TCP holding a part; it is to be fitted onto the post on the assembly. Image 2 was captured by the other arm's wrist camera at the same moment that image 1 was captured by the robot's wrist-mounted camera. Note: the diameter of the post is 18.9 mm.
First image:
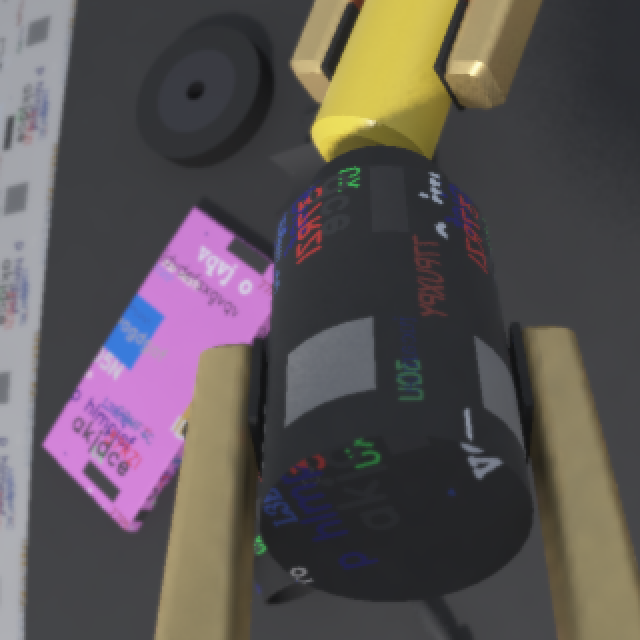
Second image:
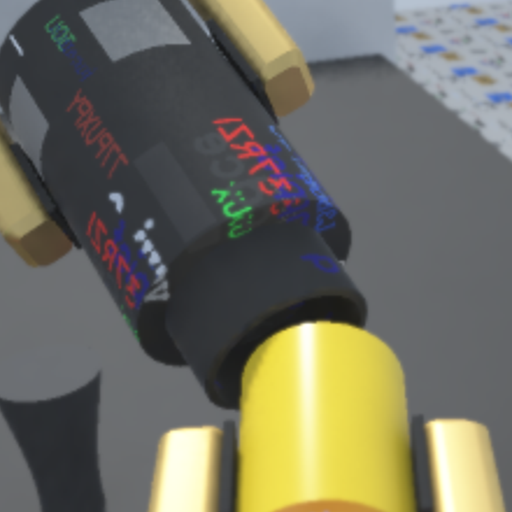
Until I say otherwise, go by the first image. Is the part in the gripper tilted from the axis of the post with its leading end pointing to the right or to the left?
left
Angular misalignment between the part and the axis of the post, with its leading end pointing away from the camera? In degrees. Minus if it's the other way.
32
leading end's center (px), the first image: [379, 207]
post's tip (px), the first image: [365, 160]
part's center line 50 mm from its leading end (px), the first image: [393, 457]
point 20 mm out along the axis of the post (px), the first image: [322, 274]
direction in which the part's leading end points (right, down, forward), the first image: [-0.02, -0.78, 0.62]
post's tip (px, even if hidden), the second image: [322, 375]
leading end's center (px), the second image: [289, 352]
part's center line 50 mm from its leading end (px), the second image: [119, 96]
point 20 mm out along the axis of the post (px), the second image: [320, 275]
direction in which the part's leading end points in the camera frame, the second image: [0.48, 0.82, -0.32]
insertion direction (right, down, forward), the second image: [-0.01, 0.76, -0.65]
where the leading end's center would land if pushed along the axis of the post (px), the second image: [288, 389]
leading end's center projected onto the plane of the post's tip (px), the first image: [393, 169]
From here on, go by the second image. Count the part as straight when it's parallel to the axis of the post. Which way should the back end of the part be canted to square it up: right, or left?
It should be canted right.
